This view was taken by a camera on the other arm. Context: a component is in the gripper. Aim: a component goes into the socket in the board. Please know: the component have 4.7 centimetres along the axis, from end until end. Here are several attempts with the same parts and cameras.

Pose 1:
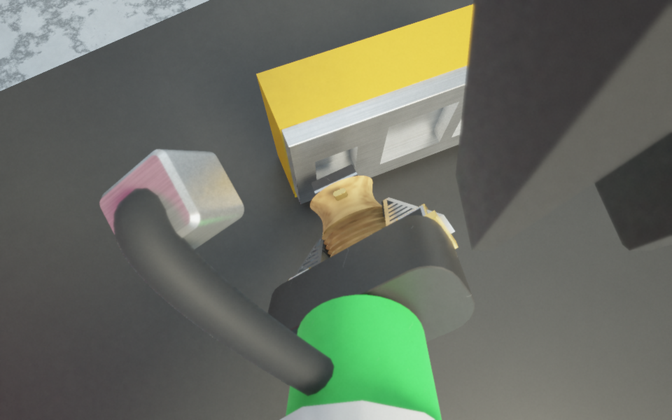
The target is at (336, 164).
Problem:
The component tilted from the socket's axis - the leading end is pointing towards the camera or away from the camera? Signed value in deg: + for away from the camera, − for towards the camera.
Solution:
+2

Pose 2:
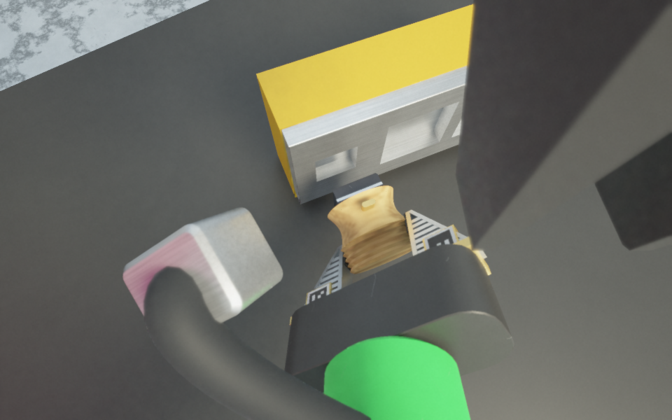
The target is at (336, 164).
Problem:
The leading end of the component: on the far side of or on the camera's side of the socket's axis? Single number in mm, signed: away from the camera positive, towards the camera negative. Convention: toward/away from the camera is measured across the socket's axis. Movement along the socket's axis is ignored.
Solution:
-10.4
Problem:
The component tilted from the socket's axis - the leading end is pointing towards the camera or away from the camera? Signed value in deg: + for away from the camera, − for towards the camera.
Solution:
-2

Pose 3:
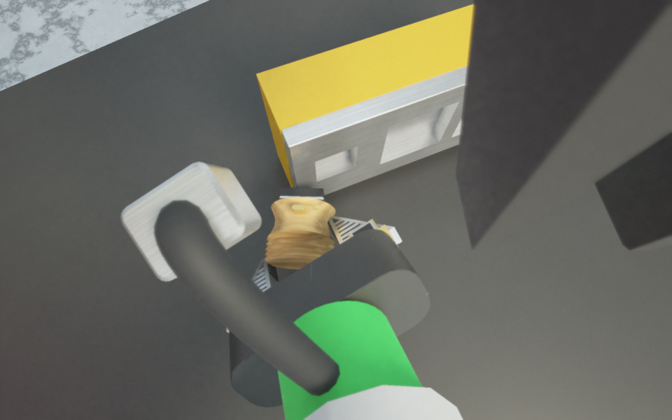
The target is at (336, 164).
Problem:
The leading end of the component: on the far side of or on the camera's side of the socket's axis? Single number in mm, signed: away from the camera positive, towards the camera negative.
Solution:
+11.9
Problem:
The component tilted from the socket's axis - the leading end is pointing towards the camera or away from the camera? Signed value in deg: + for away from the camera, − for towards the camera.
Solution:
+6

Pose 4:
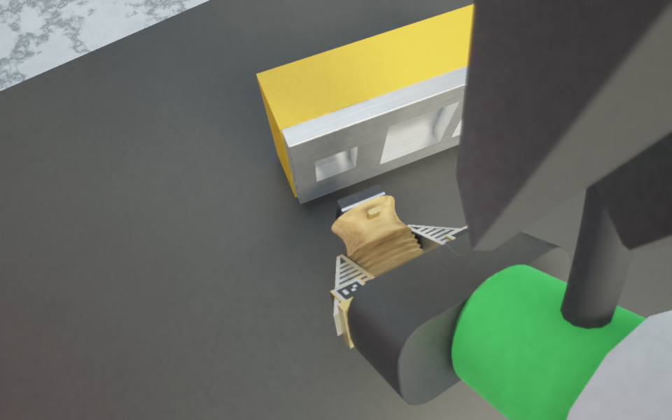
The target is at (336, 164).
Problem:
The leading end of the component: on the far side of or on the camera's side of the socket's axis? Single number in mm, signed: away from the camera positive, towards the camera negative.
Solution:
-3.4
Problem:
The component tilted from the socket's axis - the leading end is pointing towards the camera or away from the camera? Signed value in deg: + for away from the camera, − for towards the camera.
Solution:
+1

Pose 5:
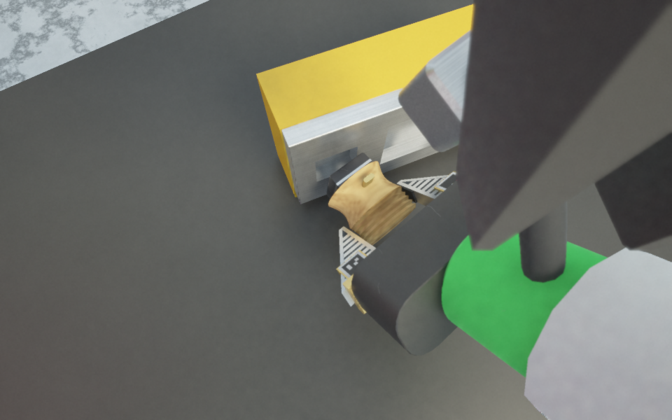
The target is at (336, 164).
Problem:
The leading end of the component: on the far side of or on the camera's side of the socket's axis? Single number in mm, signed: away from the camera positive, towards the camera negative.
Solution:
+1.1
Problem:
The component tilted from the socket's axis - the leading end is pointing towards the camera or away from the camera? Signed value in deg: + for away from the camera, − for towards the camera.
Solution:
-8

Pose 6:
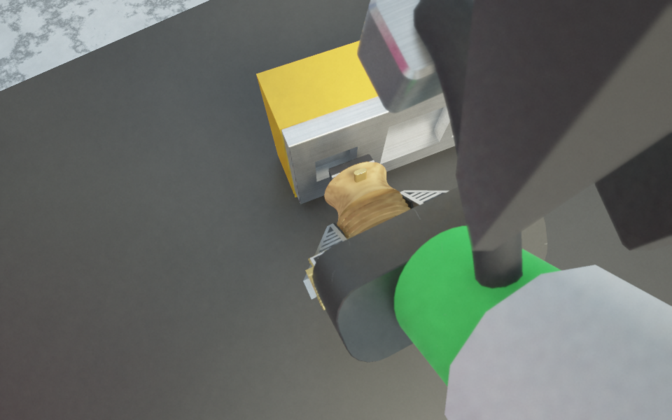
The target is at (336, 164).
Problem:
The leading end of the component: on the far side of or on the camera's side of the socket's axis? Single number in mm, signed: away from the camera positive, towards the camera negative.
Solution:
+1.1
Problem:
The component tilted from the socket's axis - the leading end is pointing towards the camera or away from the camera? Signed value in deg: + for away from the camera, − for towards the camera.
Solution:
+13

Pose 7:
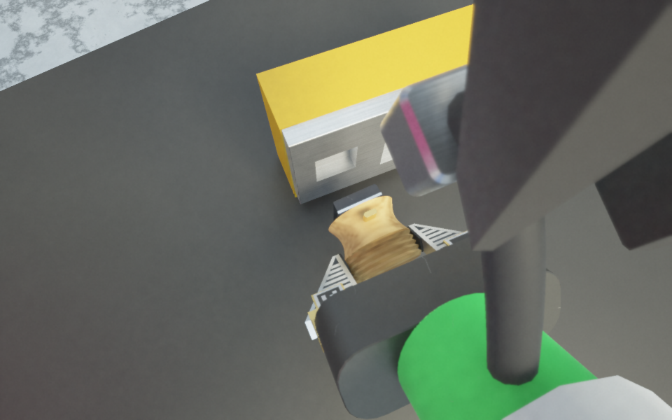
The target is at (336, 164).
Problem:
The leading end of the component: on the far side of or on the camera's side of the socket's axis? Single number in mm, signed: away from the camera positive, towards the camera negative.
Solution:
-6.7
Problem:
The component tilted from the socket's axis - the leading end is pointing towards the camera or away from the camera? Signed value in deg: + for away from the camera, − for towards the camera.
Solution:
-1

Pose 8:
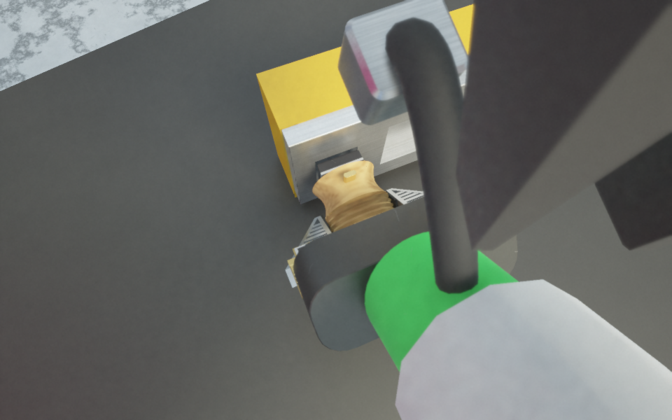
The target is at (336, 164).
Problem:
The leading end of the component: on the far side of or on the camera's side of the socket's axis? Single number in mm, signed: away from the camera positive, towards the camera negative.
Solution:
0.0
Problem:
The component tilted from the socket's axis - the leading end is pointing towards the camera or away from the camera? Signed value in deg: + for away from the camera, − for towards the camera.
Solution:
0
